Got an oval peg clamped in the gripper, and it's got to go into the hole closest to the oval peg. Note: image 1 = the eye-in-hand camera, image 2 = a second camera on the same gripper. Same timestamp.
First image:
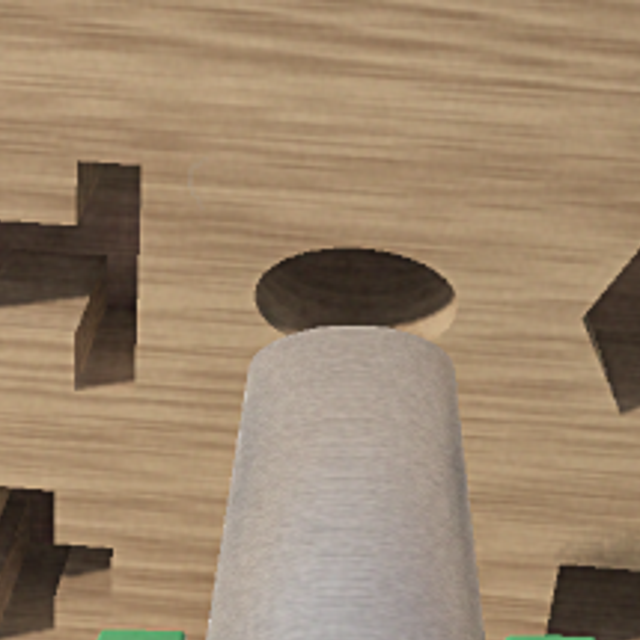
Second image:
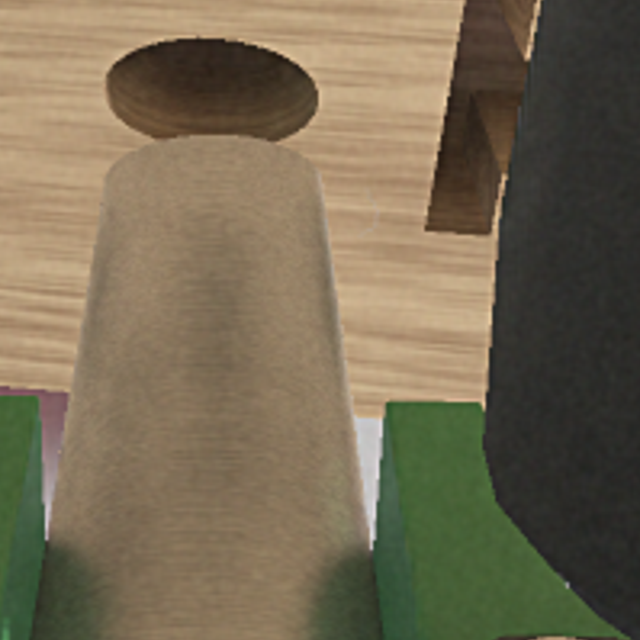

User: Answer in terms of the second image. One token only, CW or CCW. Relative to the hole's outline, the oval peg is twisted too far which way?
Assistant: CCW
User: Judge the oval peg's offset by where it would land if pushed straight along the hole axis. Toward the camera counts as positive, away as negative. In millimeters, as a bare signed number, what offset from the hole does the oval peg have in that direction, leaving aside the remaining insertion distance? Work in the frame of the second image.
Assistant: -0.9
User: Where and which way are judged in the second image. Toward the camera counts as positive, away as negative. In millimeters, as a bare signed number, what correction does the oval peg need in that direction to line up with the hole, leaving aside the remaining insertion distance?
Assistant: 0.9
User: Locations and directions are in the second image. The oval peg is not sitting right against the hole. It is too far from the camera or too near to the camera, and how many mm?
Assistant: Too far from the camera, by 0.9 mm.
